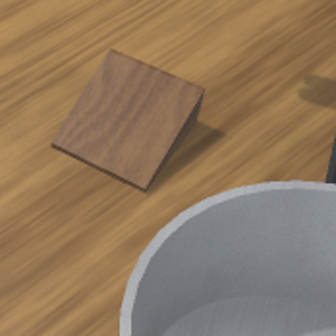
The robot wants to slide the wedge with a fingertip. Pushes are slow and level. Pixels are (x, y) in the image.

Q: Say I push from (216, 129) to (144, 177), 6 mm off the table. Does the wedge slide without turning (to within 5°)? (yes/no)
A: no
